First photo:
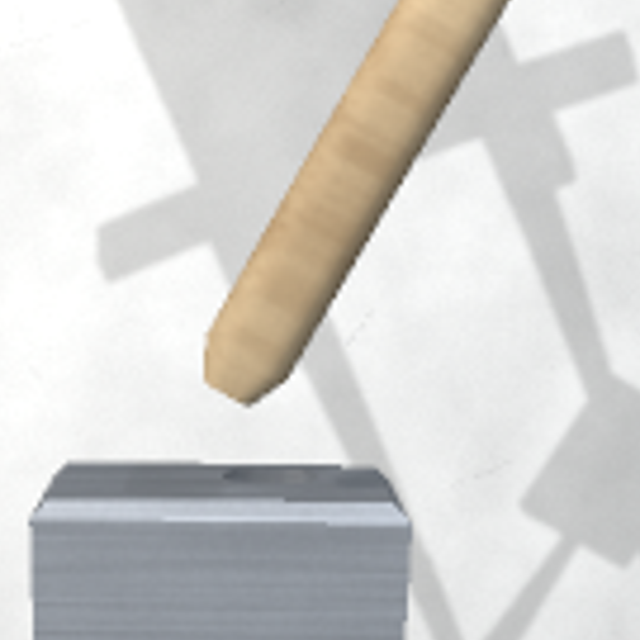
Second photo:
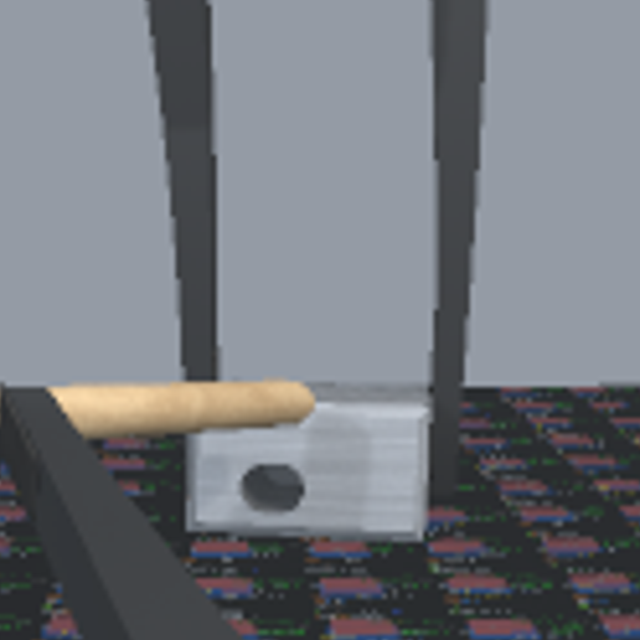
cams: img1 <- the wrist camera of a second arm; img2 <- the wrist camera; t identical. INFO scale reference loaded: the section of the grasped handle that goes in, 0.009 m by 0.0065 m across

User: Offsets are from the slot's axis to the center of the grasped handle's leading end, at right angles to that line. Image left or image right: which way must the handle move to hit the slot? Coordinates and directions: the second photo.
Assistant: Image left

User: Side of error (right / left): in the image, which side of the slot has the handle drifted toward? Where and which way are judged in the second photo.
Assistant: Right

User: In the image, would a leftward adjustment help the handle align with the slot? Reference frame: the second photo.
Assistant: Yes

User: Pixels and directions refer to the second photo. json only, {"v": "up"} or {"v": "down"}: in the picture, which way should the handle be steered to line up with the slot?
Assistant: {"v": "down"}

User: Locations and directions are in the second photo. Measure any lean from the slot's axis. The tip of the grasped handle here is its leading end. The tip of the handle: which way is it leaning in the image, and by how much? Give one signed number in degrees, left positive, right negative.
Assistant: -28°

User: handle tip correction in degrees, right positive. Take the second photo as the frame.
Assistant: -28

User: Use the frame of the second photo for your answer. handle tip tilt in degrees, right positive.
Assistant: 28
